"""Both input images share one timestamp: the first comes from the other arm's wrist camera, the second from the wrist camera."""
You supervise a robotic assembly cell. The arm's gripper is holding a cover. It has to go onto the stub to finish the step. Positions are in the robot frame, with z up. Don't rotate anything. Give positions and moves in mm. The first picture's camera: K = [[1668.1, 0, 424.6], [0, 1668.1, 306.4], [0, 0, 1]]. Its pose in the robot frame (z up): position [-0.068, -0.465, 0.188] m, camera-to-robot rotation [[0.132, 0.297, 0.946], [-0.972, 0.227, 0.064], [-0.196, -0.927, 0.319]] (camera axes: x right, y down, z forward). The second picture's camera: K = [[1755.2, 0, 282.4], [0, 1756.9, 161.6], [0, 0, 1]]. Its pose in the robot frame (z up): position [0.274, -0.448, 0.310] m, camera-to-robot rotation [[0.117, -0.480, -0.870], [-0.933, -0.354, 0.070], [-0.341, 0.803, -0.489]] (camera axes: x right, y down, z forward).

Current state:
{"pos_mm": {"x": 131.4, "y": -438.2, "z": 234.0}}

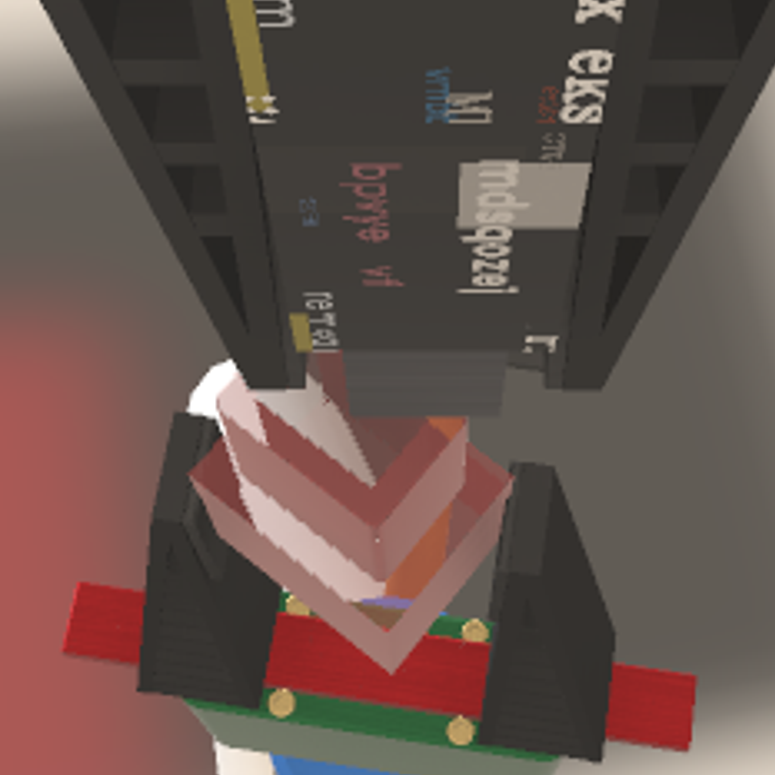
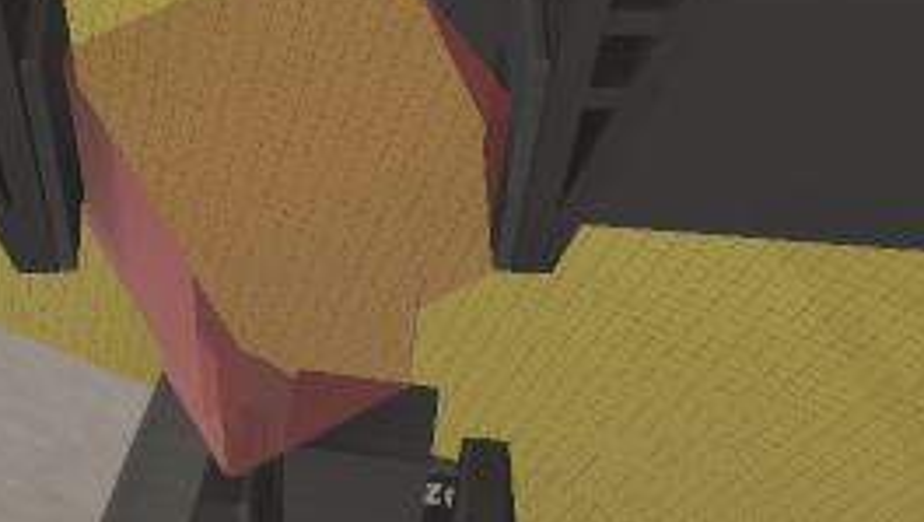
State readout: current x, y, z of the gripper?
{"x": 131.4, "y": -438.2, "z": 234.0}
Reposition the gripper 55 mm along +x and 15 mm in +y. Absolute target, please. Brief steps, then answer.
Now at {"x": 131.4, "y": -438.2, "z": 234.0}
Move by {"x": 55.0, "y": 15.0, "z": 0.0}
x: 131.4 + 55.0 = 186.4
y: -438.2 + 15.0 = -423.2
z: 234.0 + 0.0 = 234.0
Answer: {"x": 186.4, "y": -423.2, "z": 234.0}
